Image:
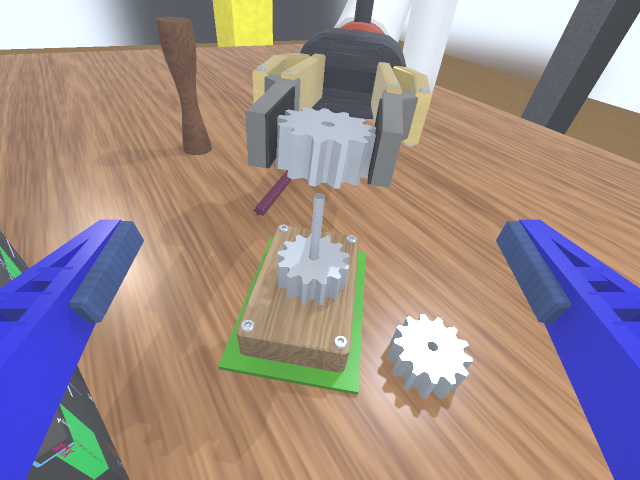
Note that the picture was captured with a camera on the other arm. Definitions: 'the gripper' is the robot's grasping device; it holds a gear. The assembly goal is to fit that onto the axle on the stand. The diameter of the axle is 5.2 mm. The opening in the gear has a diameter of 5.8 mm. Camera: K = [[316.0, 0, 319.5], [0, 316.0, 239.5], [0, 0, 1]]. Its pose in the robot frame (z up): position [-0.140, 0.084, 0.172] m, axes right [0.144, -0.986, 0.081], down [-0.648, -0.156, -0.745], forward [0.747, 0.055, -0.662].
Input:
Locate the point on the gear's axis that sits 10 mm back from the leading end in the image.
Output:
[325, 142]
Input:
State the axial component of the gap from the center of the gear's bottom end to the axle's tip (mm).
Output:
18.1
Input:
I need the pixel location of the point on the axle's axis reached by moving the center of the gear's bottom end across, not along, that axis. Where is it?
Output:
[322, 162]
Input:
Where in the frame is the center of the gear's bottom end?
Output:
[322, 164]
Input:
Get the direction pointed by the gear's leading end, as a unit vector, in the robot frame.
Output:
[-0.06, 0.04, -1.00]
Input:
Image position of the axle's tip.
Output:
[319, 195]
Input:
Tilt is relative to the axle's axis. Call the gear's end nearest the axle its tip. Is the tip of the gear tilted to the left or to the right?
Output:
The tip is tilted to the left.
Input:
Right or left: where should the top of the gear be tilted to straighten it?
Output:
left
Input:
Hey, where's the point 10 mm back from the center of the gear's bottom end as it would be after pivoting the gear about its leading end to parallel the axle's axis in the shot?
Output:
[324, 143]
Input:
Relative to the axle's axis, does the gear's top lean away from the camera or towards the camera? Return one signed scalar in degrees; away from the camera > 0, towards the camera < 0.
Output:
+3
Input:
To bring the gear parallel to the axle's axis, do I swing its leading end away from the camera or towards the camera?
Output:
away
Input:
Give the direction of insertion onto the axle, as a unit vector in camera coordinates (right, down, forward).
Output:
[-0.08, 0.75, 0.66]
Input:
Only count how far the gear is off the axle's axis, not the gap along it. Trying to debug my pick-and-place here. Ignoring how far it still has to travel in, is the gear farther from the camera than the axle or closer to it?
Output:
Closer
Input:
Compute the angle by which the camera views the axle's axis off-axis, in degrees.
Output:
56
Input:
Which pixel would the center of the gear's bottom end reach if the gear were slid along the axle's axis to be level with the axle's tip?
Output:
[318, 198]
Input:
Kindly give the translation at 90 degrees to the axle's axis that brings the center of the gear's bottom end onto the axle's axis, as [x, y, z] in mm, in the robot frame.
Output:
[2.0, -0.1, 0.0]
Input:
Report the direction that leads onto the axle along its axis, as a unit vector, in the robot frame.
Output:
[0.00, 0.00, -1.00]
